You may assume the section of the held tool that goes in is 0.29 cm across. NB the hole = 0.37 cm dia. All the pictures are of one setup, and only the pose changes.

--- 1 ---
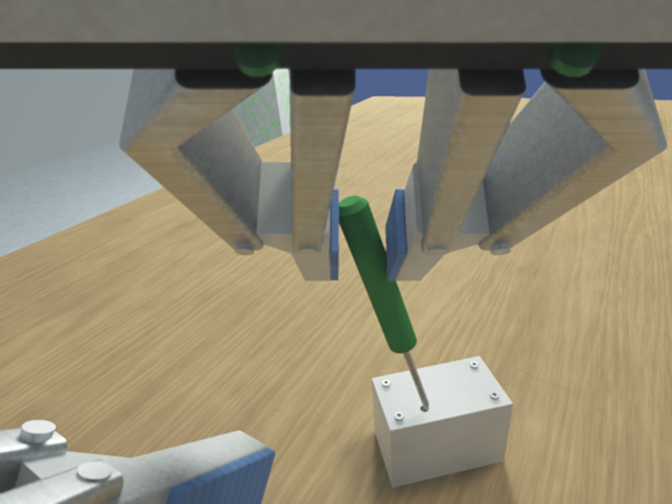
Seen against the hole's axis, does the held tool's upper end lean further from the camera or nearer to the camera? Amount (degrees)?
4 degrees nearer
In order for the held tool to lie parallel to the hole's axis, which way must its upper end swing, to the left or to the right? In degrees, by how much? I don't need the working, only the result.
14 degrees right
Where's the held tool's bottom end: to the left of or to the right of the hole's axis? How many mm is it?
1.6 mm right

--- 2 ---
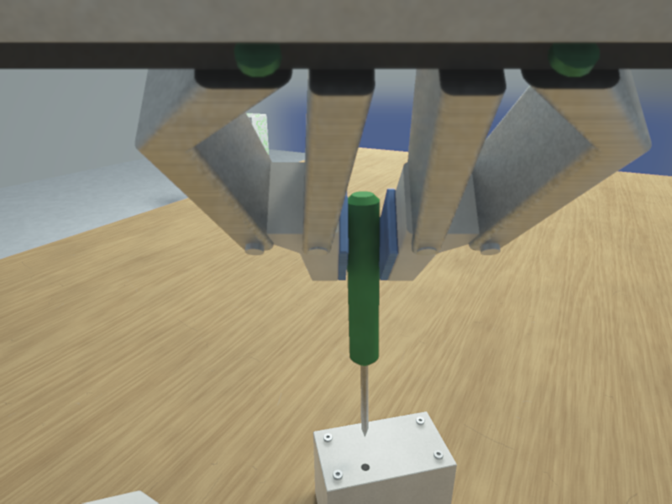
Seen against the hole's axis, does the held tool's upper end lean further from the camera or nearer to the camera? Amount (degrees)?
0 degrees
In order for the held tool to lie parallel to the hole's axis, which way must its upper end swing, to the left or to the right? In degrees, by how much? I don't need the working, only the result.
2 degrees right
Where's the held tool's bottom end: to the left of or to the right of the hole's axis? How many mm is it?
0.6 mm left

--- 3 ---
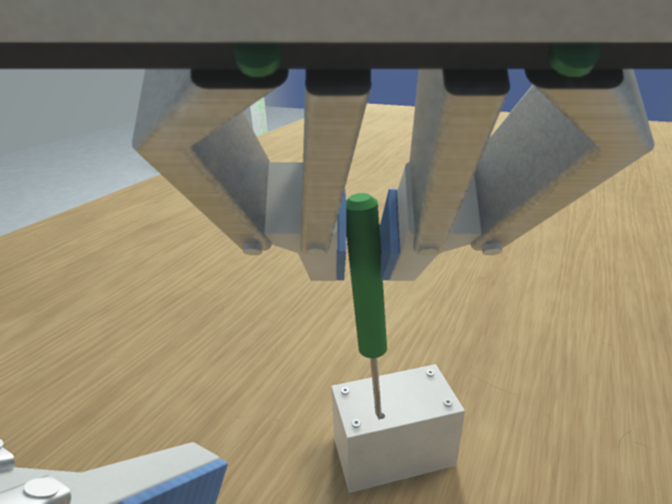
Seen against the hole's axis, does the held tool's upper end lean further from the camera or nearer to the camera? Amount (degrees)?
1 degree nearer
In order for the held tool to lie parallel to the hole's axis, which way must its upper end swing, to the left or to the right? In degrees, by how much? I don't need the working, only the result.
4 degrees right
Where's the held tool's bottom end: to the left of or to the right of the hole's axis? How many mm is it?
0.9 mm left

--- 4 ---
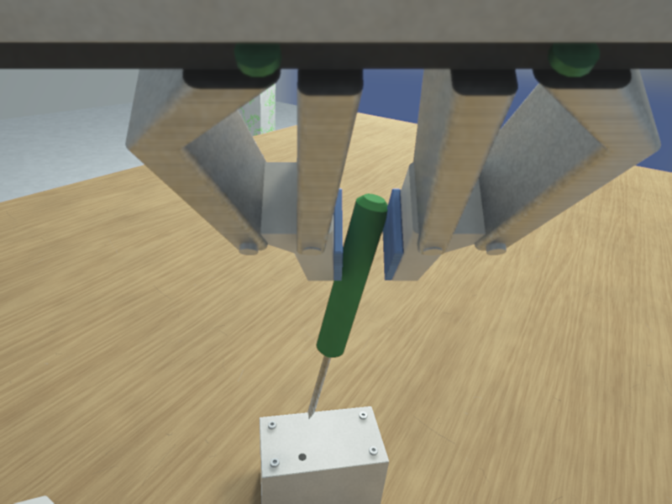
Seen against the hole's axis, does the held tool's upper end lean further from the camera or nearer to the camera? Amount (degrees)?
0 degrees
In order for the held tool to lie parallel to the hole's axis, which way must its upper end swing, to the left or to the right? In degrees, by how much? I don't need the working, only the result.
9 degrees left
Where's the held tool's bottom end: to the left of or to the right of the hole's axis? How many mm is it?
1.9 mm right

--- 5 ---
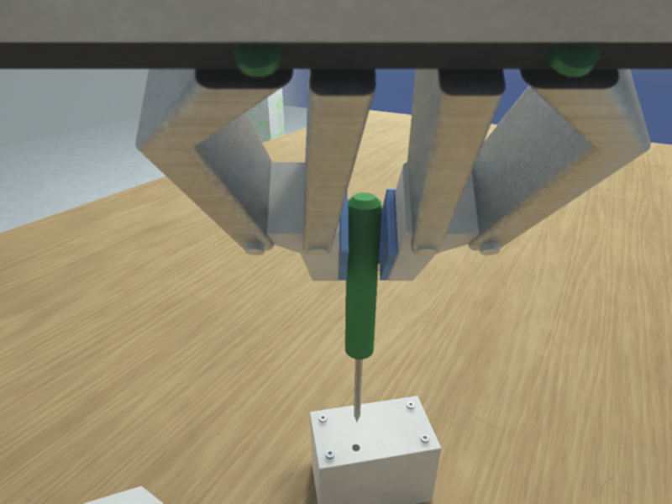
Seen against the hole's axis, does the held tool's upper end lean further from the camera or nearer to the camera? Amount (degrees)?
0 degrees
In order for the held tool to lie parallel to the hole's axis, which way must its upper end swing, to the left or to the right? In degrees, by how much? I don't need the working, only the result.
0 degrees
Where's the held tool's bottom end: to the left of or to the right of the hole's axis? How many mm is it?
0.0 mm

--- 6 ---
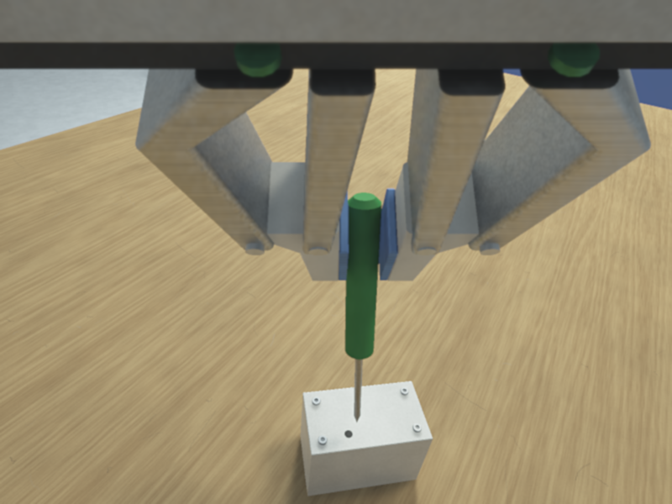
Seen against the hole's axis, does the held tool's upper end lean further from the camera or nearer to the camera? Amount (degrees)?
8 degrees further
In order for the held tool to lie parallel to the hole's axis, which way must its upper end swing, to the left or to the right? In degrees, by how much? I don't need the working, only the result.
6 degrees right
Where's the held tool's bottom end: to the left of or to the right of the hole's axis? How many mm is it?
2.5 mm right

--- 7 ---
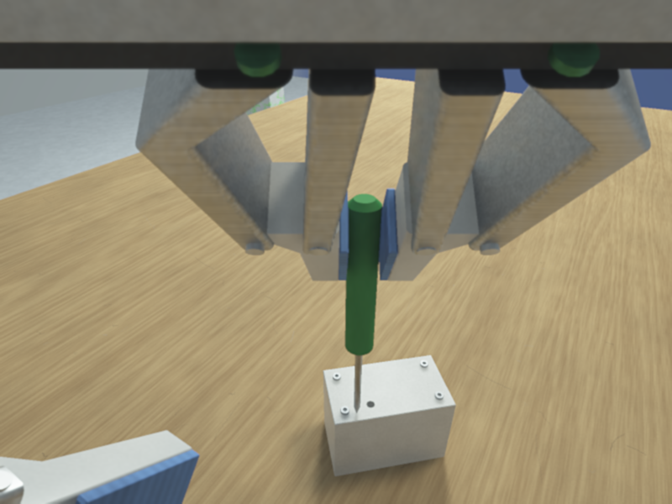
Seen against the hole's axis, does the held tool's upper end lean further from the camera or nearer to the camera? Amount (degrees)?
0 degrees
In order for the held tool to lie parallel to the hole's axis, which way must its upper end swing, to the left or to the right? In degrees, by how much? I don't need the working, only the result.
0 degrees
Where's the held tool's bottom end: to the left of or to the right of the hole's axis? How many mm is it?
5.7 mm left

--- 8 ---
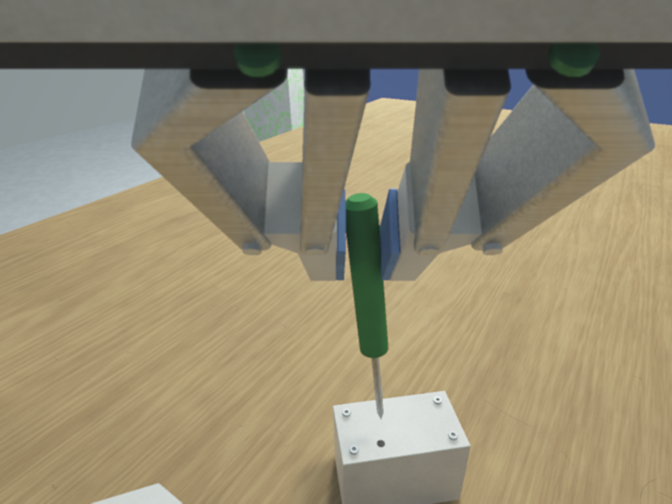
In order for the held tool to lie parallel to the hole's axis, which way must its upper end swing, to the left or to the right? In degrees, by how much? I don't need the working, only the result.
5 degrees right
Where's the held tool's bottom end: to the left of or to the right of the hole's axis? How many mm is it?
0.3 mm left
